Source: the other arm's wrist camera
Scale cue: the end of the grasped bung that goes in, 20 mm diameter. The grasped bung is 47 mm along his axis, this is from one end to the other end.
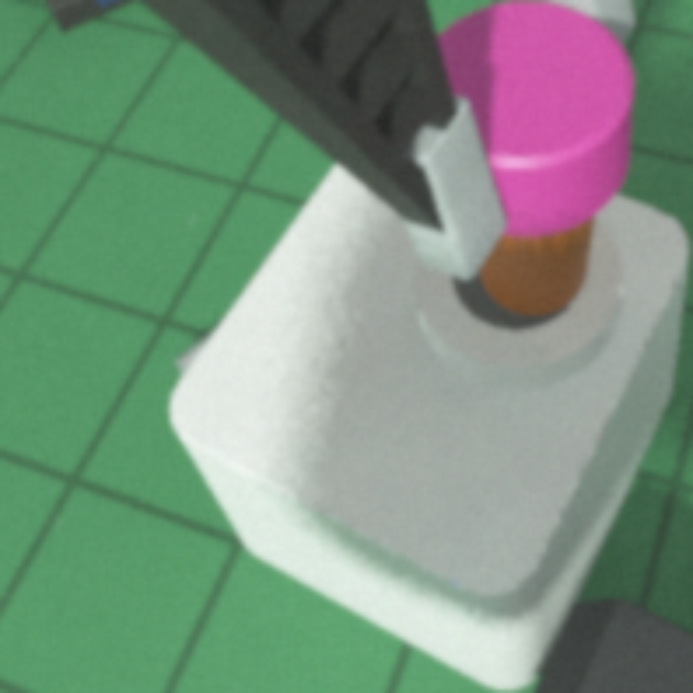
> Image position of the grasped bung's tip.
(533, 267)
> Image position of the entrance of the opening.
(517, 271)
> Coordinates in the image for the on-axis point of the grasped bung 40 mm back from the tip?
(524, 108)
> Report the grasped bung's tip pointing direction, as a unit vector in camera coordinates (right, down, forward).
[0.08, 0.63, 0.77]
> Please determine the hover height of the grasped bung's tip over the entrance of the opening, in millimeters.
0 mm
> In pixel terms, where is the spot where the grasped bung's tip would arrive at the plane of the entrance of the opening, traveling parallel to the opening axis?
(533, 268)
